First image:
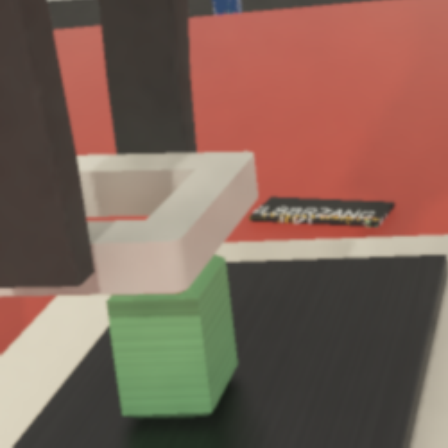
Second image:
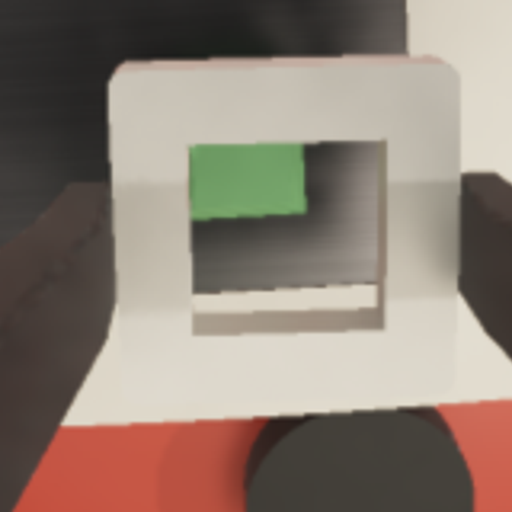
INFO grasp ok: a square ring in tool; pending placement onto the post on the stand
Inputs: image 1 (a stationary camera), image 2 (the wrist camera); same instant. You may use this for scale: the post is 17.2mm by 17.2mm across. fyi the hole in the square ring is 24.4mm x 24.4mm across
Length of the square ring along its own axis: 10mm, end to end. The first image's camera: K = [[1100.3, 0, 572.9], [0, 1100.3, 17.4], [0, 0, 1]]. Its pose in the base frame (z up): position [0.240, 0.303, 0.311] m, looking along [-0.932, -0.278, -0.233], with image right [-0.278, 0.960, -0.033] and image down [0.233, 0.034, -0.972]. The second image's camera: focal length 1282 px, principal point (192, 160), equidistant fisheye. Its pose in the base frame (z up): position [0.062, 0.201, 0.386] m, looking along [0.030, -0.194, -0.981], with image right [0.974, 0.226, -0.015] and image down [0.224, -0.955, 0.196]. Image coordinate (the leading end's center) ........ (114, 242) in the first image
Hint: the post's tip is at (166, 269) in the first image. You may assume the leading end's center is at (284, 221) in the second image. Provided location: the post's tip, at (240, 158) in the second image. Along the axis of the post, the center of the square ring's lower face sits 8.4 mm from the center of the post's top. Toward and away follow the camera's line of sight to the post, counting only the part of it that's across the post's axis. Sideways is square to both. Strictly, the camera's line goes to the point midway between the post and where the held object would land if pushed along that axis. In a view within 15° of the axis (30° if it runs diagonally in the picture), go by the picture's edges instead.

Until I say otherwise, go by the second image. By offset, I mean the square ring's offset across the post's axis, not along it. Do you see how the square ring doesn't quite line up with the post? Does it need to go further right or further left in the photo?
It needs to go further left.
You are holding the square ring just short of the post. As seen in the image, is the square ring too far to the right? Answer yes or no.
Yes
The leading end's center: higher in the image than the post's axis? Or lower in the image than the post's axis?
lower
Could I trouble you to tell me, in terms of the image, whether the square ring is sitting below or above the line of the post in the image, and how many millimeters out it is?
Below, 6.7 mm
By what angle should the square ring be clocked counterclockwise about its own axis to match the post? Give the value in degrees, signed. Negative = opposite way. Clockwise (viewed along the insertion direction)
+1.9
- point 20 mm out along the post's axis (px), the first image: (154, 172)
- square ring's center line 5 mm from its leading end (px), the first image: (111, 217)
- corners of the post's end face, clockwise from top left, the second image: (188, 113), (286, 107), (291, 202), (194, 208)
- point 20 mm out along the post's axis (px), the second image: (244, 190)
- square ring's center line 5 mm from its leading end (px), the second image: (286, 230)
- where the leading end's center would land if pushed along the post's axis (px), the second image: (280, 206)
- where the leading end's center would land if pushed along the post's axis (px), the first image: (120, 282)
